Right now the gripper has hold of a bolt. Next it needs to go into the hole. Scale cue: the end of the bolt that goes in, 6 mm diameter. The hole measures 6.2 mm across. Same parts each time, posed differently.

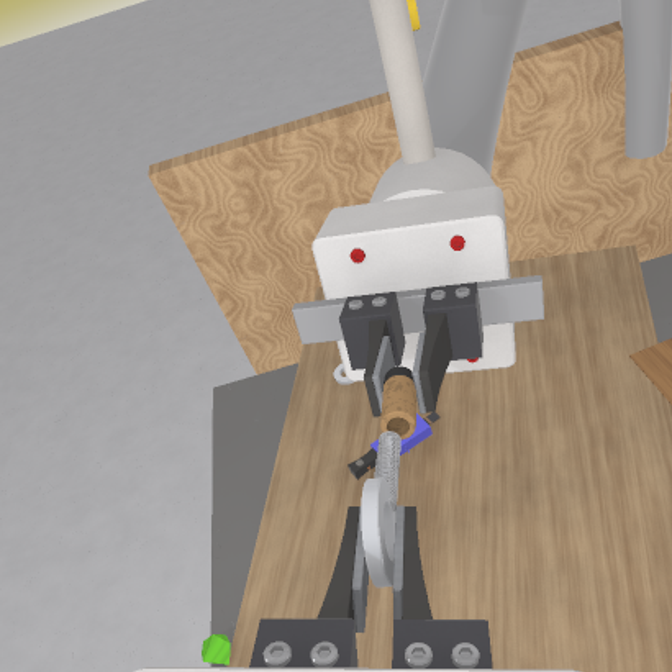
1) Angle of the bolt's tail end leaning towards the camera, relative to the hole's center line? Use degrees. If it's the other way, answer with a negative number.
-2
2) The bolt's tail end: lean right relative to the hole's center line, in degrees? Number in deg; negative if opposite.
-1
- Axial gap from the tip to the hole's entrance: 0.0060 m

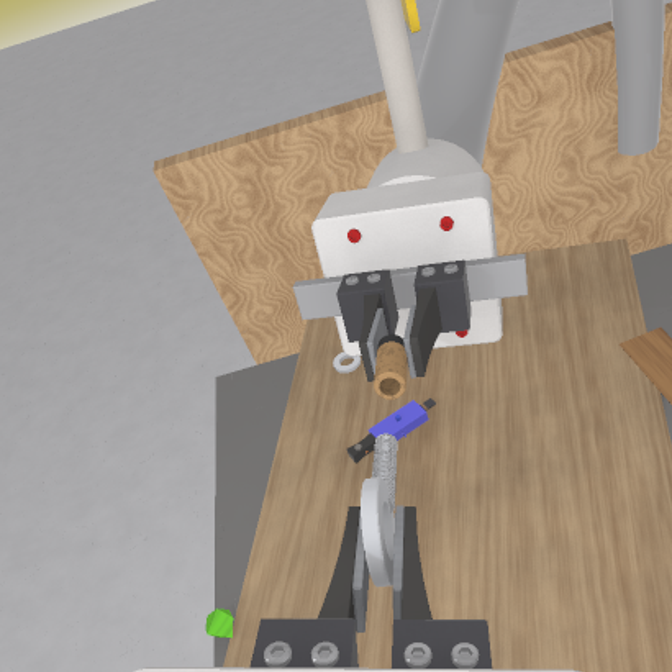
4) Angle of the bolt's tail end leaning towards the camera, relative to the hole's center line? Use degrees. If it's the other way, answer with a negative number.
0
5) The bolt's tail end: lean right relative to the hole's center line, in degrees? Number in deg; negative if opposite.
0
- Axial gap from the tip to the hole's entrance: 0.0270 m

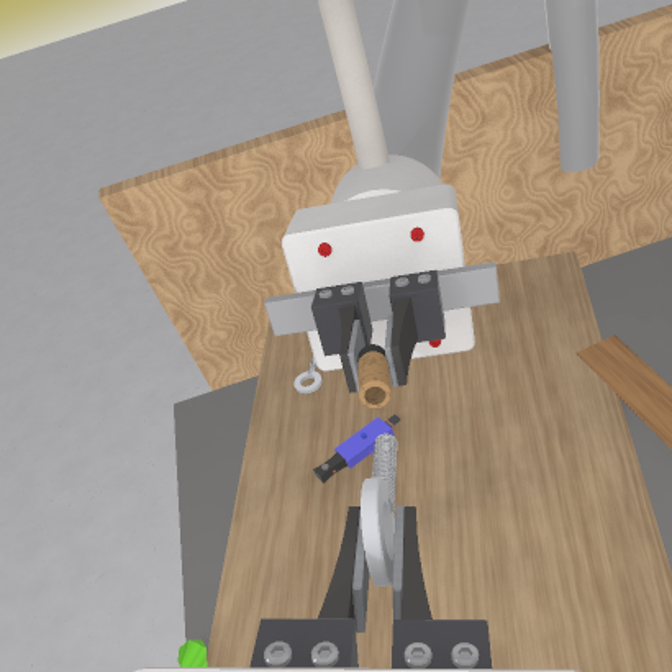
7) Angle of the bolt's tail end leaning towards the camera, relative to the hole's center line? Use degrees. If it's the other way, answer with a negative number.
-2
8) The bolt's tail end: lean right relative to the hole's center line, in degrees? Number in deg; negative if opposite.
-5
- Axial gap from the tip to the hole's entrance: 0.0251 m

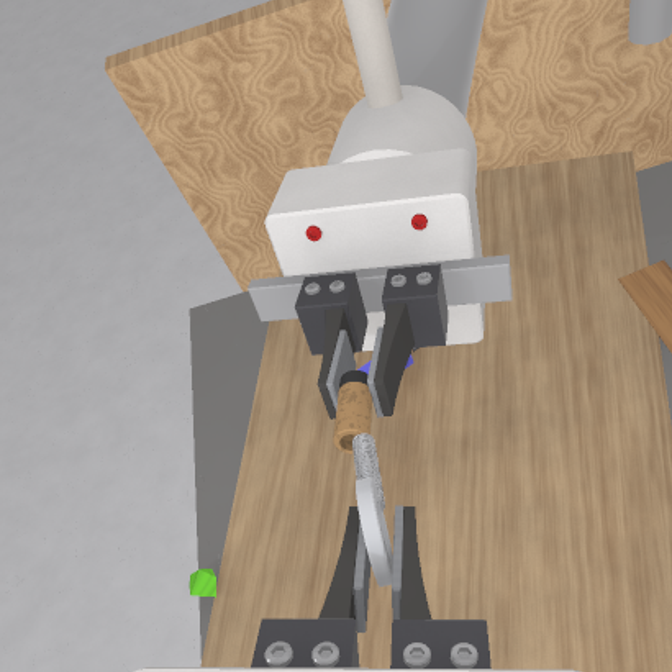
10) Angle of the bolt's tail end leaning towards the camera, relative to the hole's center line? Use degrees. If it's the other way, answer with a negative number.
+10
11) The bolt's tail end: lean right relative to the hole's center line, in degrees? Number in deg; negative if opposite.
+7
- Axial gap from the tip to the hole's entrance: 0.0007 m

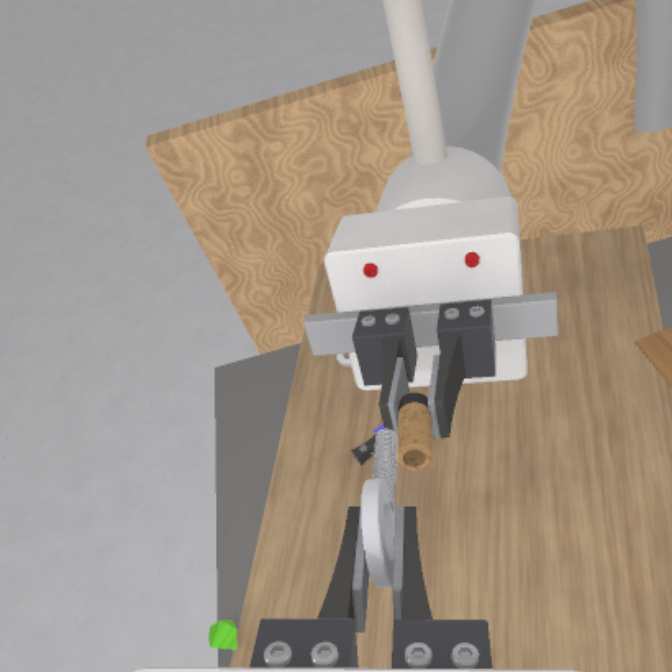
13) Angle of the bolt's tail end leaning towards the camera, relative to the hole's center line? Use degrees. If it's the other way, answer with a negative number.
0
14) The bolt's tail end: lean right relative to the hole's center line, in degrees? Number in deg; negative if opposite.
0
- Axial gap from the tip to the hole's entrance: 0.0013 m

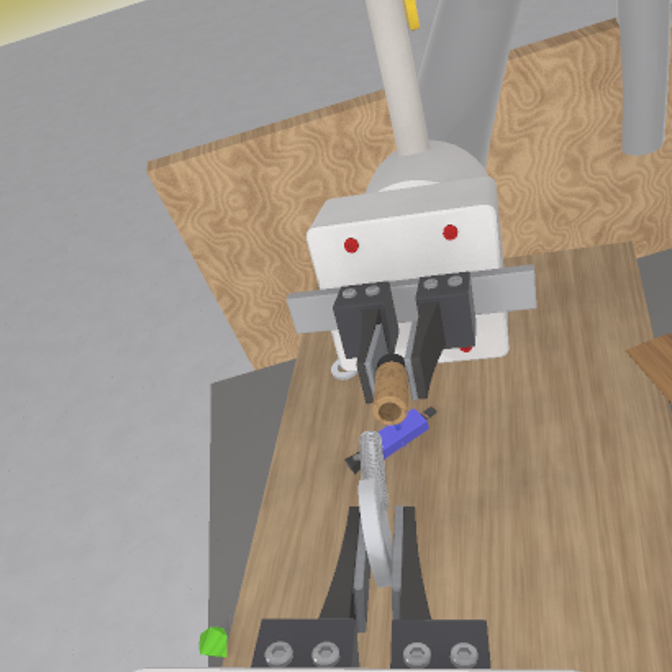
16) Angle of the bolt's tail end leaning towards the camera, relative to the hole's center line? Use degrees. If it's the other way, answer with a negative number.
-2
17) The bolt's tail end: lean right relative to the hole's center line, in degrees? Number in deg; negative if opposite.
+6
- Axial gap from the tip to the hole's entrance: 0.0101 m

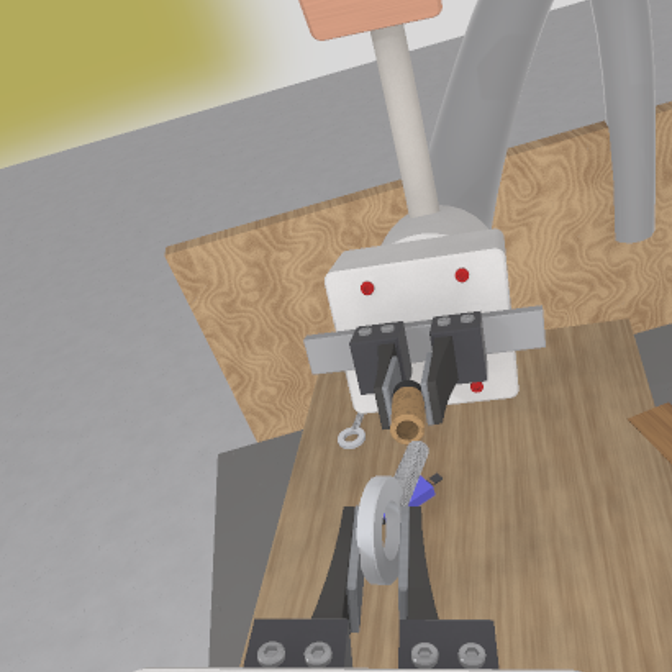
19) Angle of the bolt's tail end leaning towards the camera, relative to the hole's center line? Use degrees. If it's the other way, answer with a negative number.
-4
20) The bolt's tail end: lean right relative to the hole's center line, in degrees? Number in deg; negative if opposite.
-13
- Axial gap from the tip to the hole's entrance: 0.0103 m

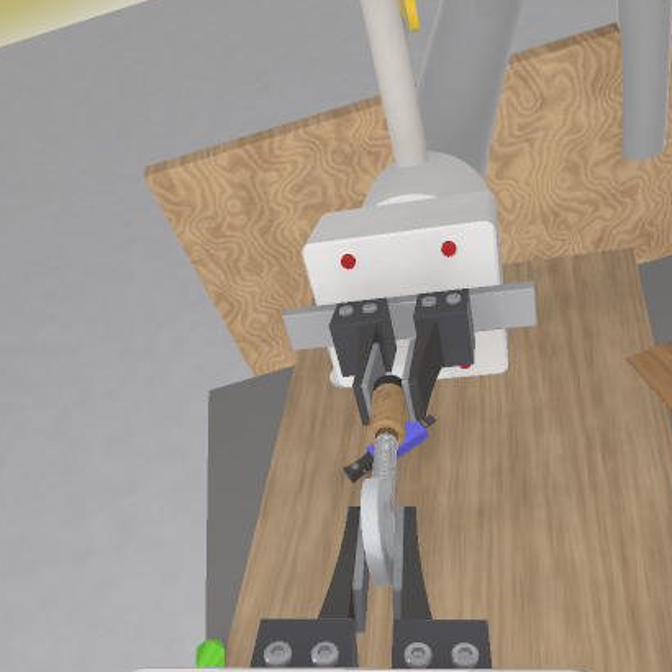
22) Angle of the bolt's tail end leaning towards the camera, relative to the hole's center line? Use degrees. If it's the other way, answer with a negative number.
0
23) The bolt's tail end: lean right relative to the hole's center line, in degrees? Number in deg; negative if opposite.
0
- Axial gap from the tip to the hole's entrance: 0.0026 m
